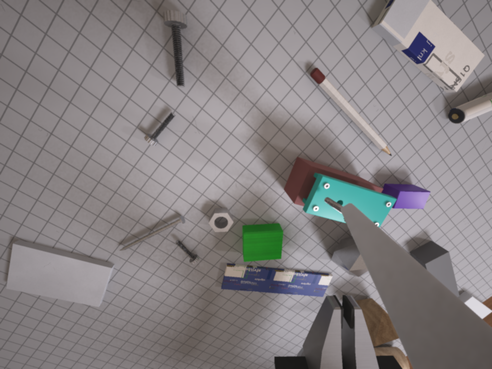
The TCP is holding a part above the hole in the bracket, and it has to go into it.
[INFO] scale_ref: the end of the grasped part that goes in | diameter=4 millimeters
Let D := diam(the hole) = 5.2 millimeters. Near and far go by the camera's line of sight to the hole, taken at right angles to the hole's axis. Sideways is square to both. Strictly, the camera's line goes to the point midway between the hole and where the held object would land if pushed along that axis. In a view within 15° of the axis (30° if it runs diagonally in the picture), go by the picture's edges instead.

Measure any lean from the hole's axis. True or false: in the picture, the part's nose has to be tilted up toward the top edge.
True
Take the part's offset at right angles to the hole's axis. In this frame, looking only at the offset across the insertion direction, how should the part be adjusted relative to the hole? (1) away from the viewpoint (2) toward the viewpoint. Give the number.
1
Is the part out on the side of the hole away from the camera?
No
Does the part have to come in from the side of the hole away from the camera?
No
